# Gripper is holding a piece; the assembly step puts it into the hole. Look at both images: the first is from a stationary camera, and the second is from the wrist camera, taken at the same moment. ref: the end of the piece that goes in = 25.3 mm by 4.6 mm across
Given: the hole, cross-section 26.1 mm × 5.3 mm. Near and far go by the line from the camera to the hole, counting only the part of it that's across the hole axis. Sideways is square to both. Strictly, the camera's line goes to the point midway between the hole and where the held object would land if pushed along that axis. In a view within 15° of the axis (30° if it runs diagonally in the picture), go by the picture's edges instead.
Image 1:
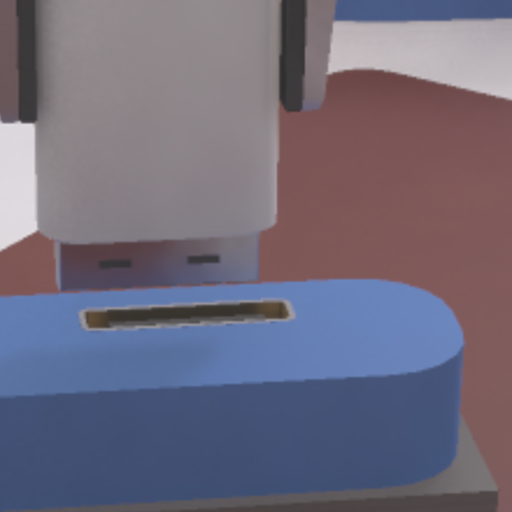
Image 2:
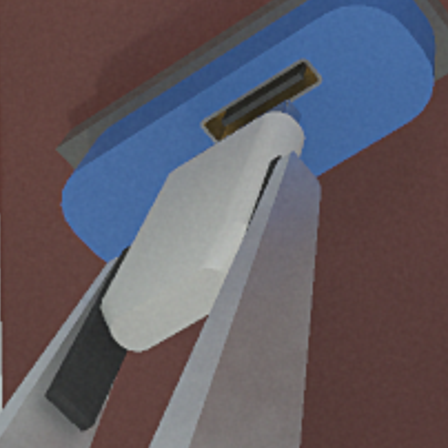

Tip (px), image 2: [244, 137]
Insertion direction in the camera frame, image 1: [-0.01, 0.86, 0.52]
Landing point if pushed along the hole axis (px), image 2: [251, 120]
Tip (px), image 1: [157, 280]
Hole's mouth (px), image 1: [187, 315]
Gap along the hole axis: 6 mm
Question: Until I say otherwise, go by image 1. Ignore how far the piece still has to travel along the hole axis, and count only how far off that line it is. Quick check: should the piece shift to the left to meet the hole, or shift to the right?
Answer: It should shift to the right.
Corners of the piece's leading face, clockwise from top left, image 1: [55, 277], [253, 267], [258, 282], [58, 292]
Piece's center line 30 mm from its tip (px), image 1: [156, 51]
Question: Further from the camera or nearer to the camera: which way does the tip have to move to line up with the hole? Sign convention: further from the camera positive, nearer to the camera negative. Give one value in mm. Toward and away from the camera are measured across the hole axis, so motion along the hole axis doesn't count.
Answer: 3
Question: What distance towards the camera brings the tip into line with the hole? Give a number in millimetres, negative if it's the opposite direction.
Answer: -3
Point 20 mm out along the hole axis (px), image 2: [236, 160]
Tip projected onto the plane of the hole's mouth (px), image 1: [157, 324]
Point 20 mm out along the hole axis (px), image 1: [187, 168]
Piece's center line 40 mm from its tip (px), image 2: [182, 286]
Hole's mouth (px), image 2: [260, 102]
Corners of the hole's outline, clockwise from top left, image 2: [202, 123], [304, 60], [320, 80], [218, 142]
